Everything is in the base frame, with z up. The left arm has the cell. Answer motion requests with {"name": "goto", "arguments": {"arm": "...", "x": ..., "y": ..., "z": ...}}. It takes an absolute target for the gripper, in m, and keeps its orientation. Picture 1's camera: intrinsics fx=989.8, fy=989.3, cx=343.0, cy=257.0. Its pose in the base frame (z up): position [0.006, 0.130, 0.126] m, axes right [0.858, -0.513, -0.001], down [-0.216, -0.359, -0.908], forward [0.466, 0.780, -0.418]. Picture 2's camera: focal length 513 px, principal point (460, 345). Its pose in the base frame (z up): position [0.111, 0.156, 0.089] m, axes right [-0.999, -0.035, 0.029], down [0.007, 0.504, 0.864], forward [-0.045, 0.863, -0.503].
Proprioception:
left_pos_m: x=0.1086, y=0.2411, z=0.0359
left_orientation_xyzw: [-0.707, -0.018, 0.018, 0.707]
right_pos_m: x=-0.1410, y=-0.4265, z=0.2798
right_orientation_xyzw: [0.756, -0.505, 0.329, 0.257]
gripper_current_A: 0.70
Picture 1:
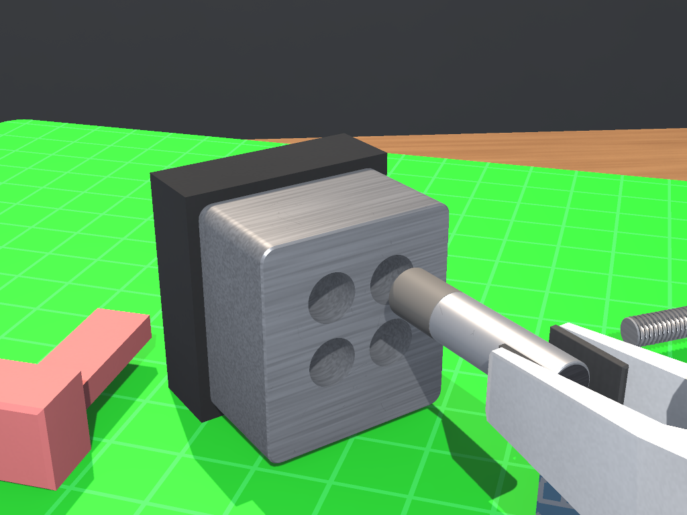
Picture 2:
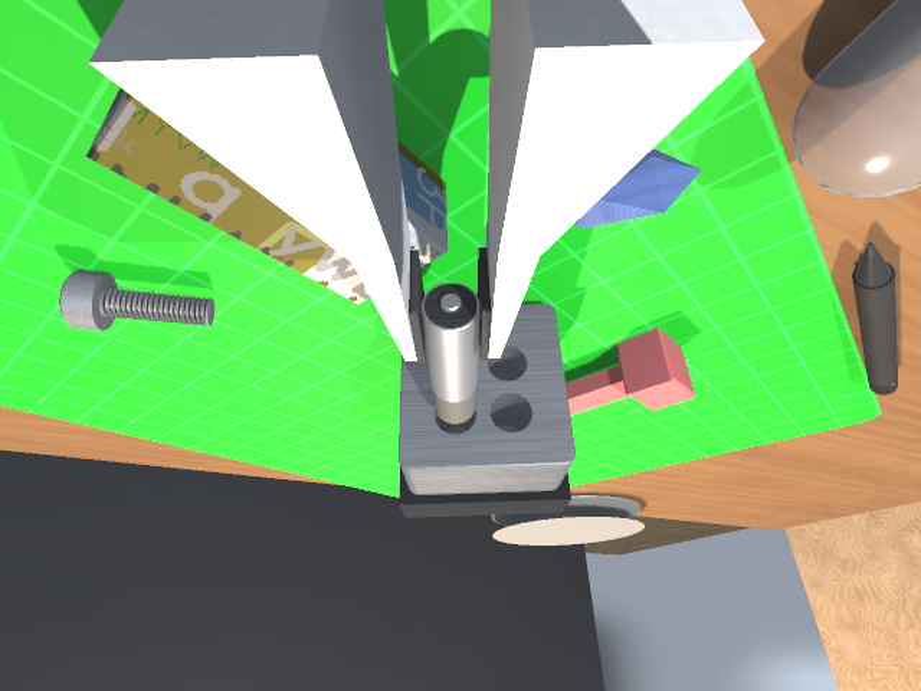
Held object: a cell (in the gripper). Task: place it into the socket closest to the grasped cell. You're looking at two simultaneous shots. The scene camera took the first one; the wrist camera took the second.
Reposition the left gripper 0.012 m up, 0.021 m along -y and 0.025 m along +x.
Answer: {"name": "goto", "arguments": {"arm": "left", "x": 0.1336, "y": 0.2201, "z": 0.0479}}
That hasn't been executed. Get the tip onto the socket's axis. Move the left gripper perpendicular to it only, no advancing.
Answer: {"name": "goto", "arguments": {"arm": "left", "x": 0.1087, "y": 0.2411, "z": 0.0360}}
